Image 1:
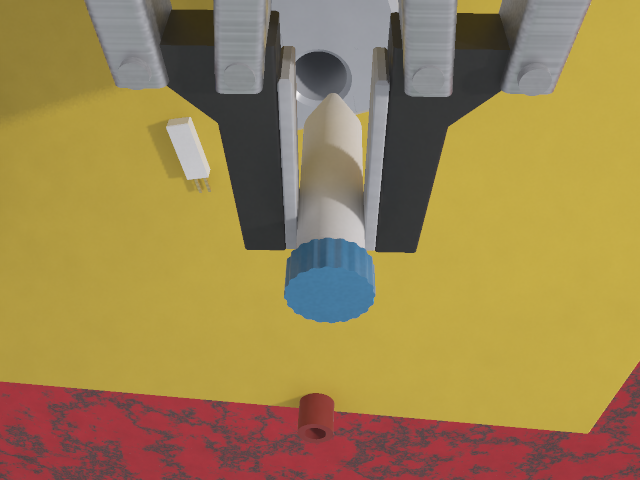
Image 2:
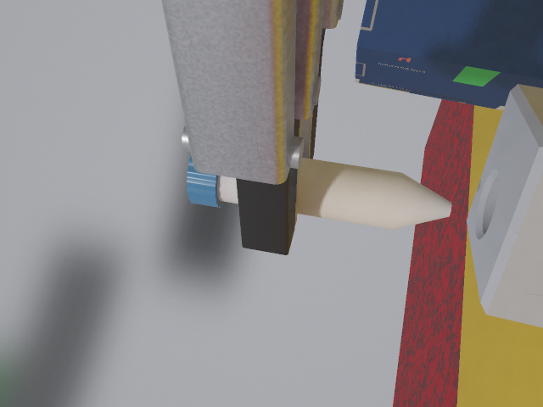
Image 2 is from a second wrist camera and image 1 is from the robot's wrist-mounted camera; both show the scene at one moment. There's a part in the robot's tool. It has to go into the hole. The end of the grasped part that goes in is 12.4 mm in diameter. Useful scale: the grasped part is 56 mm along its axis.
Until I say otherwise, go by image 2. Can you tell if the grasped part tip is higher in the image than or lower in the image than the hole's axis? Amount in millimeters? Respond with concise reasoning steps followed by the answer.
Leading end at (450, 209), hole at (486, 204)
Gap along the axis ≈ 7.6 mm
Pushed straight in, it lands at (486, 217)
Its miss has a component of 12.7 px down in the image
Scale that way ≈ 4.72 px/mm
Offset = 12.7 / 4.72 = 2.7 mm
So: lower, 2.7 mm

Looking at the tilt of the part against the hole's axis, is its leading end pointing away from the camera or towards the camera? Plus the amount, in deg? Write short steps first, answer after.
If it were straight, the part would be seen about 80° from end-on
It's seen about 82° from end-on
Its tail end leans 82 - 80 = 2° away from the camera, so its leading end points towards the camera
So: towards, 2°

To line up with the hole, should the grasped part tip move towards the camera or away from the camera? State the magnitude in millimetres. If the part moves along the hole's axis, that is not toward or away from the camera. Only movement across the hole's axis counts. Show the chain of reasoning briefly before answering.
Image 2: leading end at (450, 209), hole at (486, 204)
Image 1: leading end at (333, 98), hole at (318, 79)
Let g be the gap along the axis, d the offset away from image 2's camera, and s the offset downward in image 2
s ≈ 2.7 mm
In image 2 it looks 6.9 mm out along the axis: 0.98 g + 0.22 d = 6.9
In image 1 it looks 3.6 mm across the axis (right is positive): -0.65 d + 0.76 s = 3.6
Solving: g = 7.6 mm, d = -2.4 mm
So: away, 2.4 mm

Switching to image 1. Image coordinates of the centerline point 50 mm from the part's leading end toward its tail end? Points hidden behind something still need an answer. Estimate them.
(330, 269)

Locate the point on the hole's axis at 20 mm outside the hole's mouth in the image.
(314, 130)

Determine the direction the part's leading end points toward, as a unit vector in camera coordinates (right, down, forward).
[0.02, -0.74, 0.68]

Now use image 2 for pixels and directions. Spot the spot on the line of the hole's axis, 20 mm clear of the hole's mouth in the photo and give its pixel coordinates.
(393, 185)

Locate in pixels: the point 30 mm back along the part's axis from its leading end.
(310, 187)

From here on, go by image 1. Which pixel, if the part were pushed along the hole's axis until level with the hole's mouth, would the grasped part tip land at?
(334, 80)

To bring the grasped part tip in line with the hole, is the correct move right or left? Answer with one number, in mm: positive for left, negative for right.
3.6

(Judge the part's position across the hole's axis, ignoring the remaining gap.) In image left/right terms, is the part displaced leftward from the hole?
No
